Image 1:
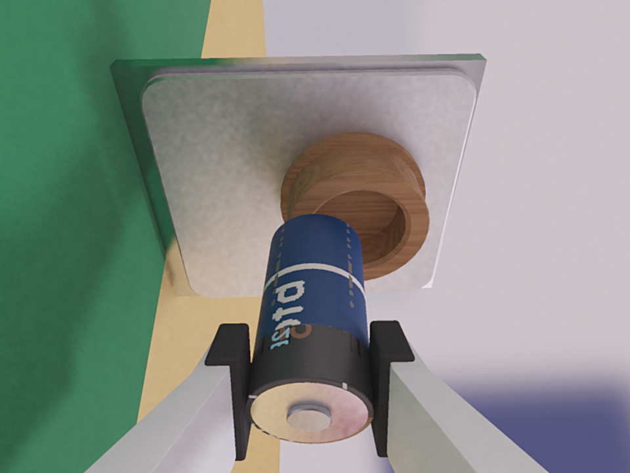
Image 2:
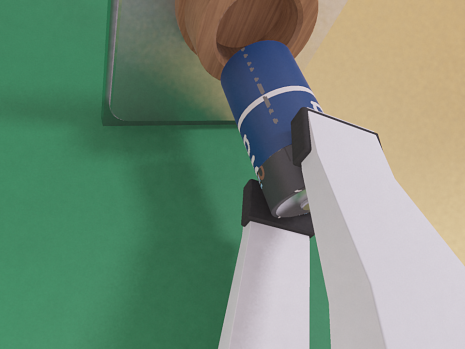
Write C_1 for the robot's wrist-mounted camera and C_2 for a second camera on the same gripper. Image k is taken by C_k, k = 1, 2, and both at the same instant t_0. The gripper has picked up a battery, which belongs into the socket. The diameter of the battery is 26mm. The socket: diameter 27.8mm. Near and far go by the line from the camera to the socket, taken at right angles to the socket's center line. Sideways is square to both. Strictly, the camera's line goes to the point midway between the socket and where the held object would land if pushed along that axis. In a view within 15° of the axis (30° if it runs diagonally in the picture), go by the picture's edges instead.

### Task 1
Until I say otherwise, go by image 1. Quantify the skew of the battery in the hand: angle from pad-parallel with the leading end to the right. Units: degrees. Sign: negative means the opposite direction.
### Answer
3

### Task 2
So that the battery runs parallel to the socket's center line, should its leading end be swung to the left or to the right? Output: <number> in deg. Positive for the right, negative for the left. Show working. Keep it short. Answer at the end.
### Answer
Leading end at x=315, y=249
50 mm back along its center line: x=309, y=415
If it were straight, that would be at x=327, y=415
The difference has a component of 18.0 px to the left
At about 4.99 px/mm, that's 18.0 / 4.99 = 3.6 mm
Its back end leans asin(3.6 / 50) = 4° that way, so its leading end points to the right
Answer: -4

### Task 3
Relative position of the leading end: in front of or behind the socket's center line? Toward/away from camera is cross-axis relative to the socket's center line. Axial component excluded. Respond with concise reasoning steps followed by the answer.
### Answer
Image 1: leading end at x=315, y=249, socket at x=358, y=233
Image 2: leading end at x=256, y=71, socket at x=259, y=34
Let g be the gap along the axis, d the offset away from image 1's camera, and s the offset to the right in image 1
s ≈ -12.7 mm
In image 1 it looks 2.3 mm out along the axis: 0.65 g + 0.76 d + 0.06 s = 2.3
In image 2 it looks -7.2 mm across the axis (right is positive): 0.72 d + 0.69 s = -7.2
Solving: g = 2.2 mm, d = 2.2 mm
Answer: behind

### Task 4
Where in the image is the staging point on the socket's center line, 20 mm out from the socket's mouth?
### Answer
x=368, y=283

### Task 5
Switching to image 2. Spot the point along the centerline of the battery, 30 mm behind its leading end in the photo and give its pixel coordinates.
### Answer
x=288, y=141

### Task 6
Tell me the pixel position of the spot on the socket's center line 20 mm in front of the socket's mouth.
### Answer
x=285, y=76

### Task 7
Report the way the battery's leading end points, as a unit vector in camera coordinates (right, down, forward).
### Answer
[-0.30, -0.85, 0.42]

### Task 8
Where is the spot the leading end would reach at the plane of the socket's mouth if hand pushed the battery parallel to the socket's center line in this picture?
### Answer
x=253, y=67

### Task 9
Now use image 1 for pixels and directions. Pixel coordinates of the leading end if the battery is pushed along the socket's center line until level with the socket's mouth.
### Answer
x=315, y=244
